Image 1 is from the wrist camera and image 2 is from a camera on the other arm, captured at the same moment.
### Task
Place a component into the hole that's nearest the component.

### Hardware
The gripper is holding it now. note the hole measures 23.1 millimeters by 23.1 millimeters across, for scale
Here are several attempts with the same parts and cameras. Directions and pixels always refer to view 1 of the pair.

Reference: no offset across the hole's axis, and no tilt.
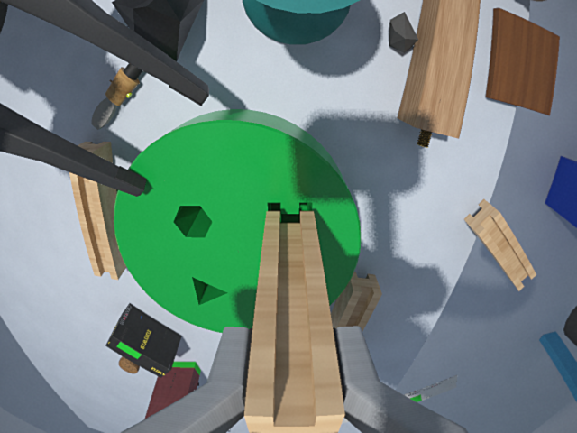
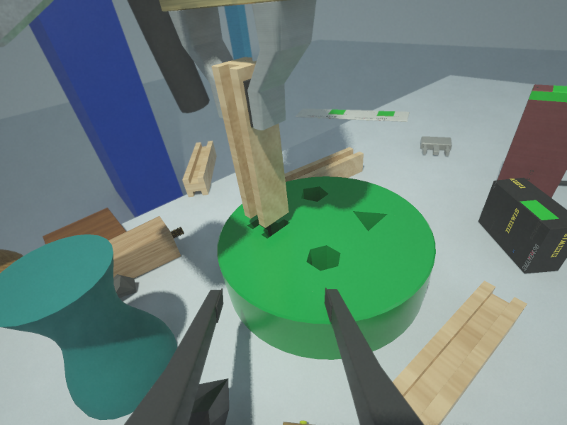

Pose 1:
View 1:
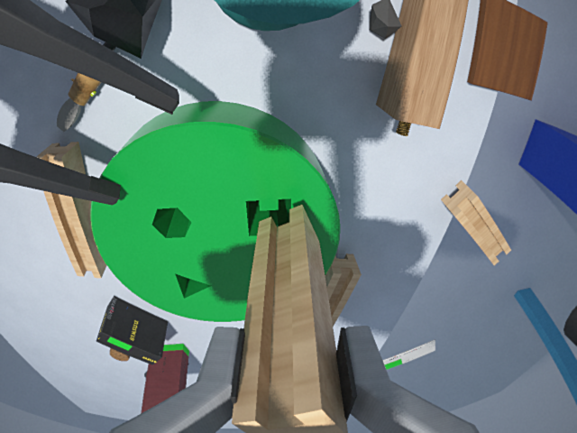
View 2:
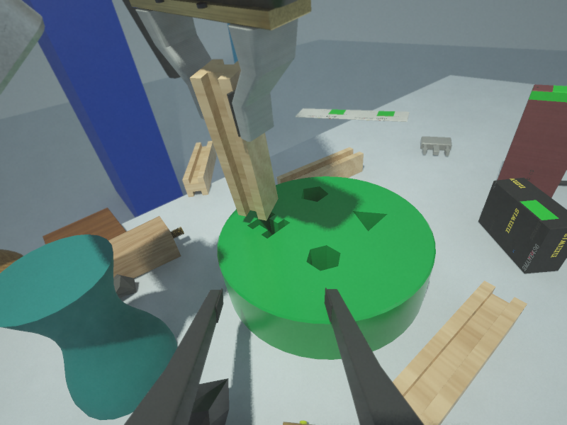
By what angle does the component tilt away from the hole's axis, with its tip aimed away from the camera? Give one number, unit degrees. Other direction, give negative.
9

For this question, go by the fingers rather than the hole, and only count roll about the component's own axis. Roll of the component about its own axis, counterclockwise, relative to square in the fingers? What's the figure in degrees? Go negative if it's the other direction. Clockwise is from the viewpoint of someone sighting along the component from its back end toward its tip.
24

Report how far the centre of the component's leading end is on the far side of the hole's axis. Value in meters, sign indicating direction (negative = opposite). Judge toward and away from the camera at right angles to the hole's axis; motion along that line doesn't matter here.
0.0016

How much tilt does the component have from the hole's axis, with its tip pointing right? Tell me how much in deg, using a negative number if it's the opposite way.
5

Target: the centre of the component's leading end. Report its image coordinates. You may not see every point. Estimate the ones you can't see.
(289,231)

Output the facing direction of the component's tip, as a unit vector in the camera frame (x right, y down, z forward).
[-0.01, -0.47, 0.88]
